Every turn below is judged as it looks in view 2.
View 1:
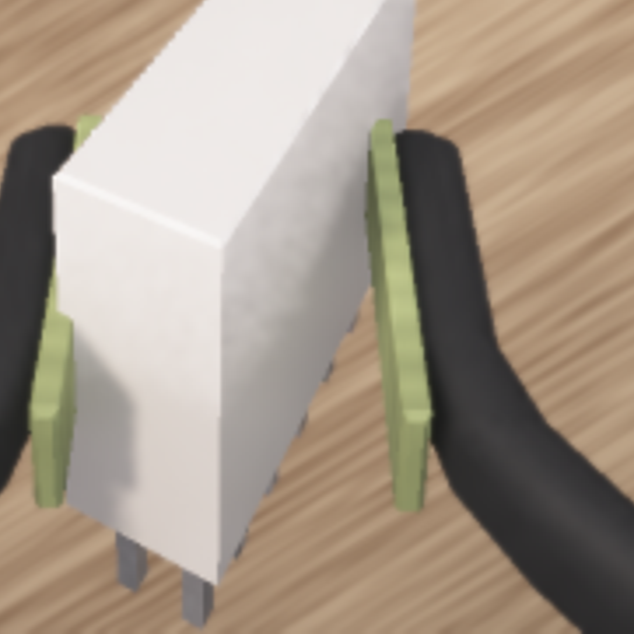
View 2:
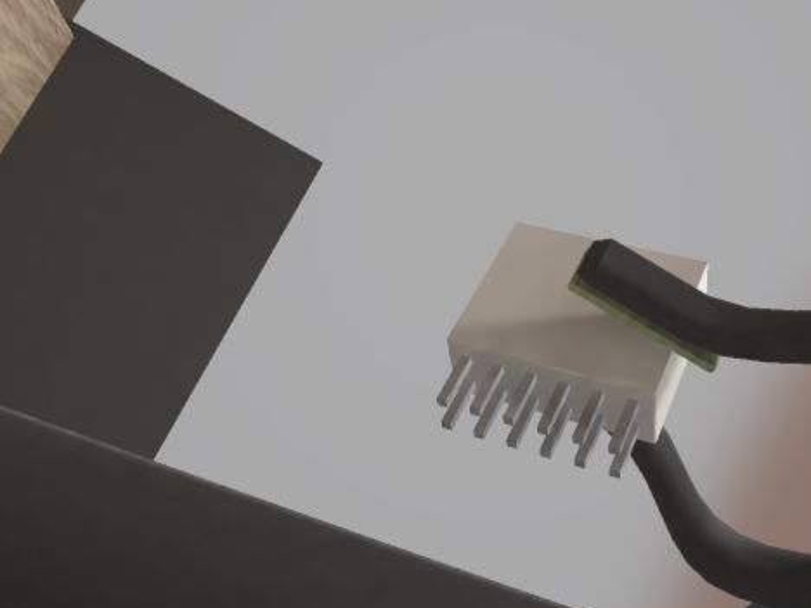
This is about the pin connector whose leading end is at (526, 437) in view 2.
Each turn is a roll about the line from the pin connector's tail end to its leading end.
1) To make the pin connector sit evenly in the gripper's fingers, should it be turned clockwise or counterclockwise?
clockwise
